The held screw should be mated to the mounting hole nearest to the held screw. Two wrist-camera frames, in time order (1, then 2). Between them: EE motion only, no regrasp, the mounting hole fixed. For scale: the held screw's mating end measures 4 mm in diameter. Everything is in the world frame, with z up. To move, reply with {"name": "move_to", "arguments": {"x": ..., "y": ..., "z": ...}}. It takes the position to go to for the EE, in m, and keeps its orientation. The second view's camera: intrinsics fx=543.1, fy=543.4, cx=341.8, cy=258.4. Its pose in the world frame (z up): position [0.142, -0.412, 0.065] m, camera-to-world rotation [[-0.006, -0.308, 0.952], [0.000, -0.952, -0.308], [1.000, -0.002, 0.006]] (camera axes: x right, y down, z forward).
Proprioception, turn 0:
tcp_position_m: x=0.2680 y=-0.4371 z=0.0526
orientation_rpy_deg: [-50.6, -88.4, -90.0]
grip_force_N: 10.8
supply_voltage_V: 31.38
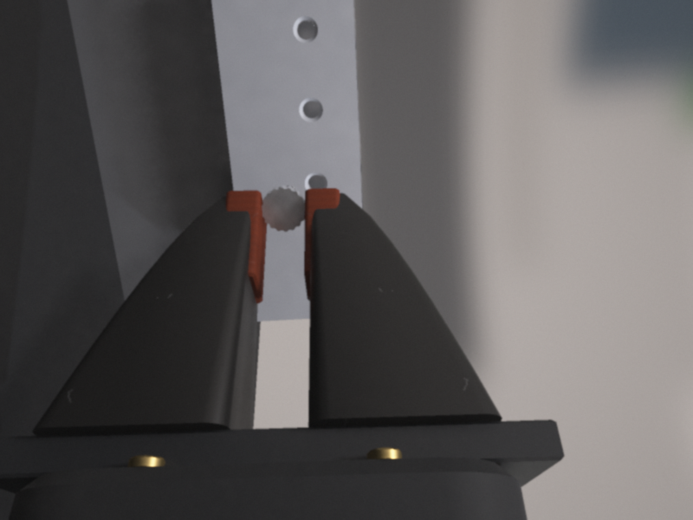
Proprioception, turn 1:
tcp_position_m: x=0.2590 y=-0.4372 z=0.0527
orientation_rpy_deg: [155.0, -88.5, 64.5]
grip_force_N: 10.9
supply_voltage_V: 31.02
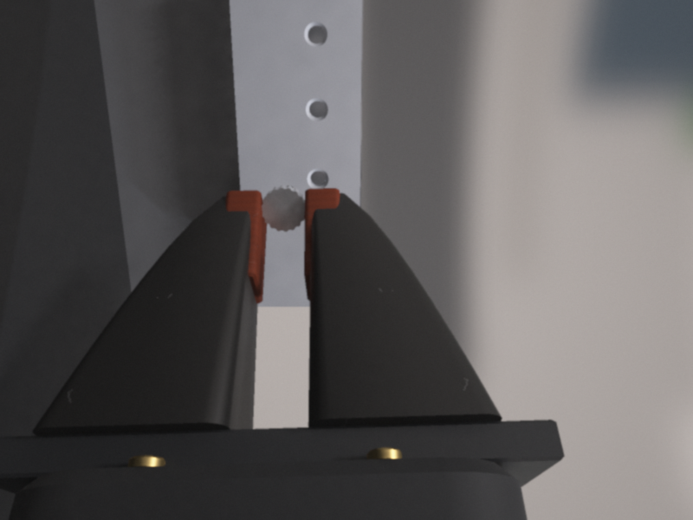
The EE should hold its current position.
{"name": "move_to", "arguments": {"x": 0.2590, "y": -0.4372, "z": 0.0527}}

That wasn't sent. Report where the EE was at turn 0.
x=0.2680 y=-0.4371 z=0.0526
